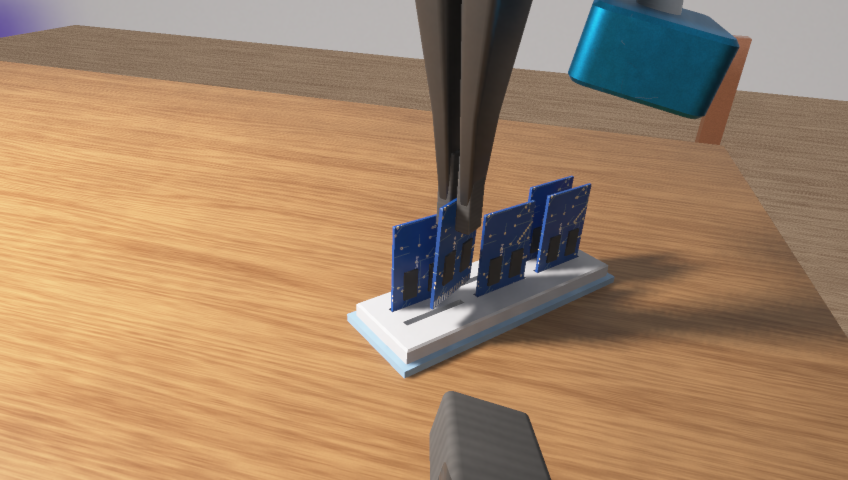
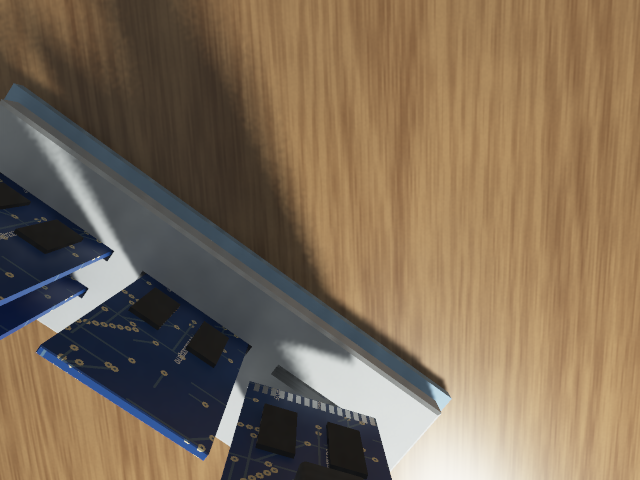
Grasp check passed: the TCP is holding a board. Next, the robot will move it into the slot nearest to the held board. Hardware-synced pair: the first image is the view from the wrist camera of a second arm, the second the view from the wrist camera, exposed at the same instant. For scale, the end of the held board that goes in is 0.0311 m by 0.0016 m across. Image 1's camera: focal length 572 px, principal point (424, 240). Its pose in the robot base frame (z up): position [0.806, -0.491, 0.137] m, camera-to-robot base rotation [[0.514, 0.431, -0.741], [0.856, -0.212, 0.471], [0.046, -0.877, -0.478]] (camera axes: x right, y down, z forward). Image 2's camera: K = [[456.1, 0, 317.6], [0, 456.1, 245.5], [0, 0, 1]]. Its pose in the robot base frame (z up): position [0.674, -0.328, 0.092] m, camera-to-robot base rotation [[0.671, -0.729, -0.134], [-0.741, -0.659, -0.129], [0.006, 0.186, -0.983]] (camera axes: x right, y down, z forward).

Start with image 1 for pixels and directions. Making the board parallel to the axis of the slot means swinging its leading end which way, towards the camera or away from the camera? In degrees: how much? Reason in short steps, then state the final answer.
If it were straight, the board would be seen about 56° from end-on
It's seen about 55° from end-on
Its tail end leans 56 - 55 = 1° towards the camera, so its leading end points away from the camera
Answer: towards, 1 degree
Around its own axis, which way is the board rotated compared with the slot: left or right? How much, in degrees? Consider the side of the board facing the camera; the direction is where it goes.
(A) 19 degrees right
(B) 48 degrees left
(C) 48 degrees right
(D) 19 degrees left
A
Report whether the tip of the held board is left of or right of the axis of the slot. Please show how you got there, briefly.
Leading end at (450, 293), slot at (434, 312)
Gap along the axis ≈ 9.5 mm
Pushed straight in, it lands at (449, 310)
Its miss has a component of 14.7 px right
Scale that way ≈ 2.19 px/mm
Offset = 14.7 / 2.19 = 6.7 mm
Answer: right
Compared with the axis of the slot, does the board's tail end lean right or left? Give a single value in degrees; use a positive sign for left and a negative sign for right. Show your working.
Leading end at (450, 293)
30 mm back along its center line: (457, 235)
If it were straight, that would be at (455, 234)
The difference has a component of 2.1 px right
At about 2.36 px/mm, that's 2.1 / 2.36 = 0.9 mm
Its tail end leans asin(0.9 / 30) = 2° that way, so its leading end points left
Answer: -2
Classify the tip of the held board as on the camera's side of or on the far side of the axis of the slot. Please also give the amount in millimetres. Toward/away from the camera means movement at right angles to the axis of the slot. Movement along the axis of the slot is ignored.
far side, 2.0 mm
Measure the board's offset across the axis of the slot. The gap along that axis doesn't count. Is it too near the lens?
No
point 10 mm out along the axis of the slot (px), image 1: (435, 293)
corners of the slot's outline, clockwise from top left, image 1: (402, 321), (459, 299), (464, 302), (406, 325)
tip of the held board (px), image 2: (312, 402)
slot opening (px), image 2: (325, 404)
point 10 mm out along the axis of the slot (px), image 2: (326, 426)
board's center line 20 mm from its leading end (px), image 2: (312, 453)
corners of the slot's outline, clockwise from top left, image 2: (278, 364), (379, 434), (371, 443), (270, 374)
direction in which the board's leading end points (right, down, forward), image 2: [-0.02, -0.15, 0.99]
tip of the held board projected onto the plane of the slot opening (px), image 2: (312, 382)
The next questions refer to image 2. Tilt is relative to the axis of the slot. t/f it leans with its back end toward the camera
true
